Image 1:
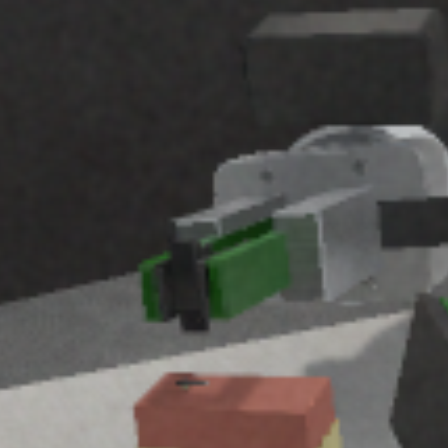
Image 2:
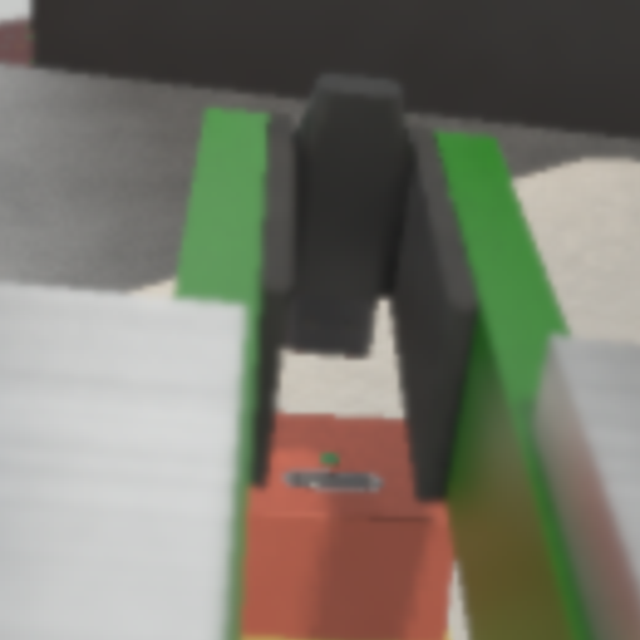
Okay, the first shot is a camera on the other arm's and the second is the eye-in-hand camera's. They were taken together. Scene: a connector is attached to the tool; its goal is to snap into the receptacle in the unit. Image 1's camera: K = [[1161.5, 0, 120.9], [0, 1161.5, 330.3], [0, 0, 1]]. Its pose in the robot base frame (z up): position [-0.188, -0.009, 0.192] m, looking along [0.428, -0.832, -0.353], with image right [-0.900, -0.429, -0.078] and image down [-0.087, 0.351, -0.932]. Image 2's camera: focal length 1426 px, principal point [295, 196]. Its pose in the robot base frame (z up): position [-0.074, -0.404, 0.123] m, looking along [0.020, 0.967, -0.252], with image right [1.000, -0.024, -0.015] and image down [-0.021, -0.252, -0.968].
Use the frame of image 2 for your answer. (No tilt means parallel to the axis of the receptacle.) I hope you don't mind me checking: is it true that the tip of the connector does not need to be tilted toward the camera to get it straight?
No
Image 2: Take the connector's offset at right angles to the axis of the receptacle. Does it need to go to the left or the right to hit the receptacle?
right
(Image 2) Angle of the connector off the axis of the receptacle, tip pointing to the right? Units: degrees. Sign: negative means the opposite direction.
-3
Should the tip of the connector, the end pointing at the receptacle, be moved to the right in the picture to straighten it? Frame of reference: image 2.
Yes
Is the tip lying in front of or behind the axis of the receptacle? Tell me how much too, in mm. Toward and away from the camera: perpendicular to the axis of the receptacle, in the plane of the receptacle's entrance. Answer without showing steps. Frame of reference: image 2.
2.9 mm in front
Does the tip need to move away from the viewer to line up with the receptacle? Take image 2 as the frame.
Yes
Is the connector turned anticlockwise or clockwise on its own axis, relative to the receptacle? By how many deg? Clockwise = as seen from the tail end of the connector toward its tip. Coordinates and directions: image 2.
1° clockwise
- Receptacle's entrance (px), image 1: [192, 382]
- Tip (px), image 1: [195, 332]
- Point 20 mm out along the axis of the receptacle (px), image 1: [182, 315]
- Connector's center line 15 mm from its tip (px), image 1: [189, 278]
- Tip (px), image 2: [325, 351]
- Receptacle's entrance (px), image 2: [332, 480]
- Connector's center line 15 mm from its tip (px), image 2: [345, 198]
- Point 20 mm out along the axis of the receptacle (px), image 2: [348, 279]
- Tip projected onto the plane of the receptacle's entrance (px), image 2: [315, 493]
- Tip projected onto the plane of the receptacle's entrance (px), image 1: [202, 379]
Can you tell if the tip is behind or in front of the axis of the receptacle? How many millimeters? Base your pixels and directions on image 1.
1.8 mm behind
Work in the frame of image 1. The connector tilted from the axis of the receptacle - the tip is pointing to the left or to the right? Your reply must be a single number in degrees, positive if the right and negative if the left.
-1
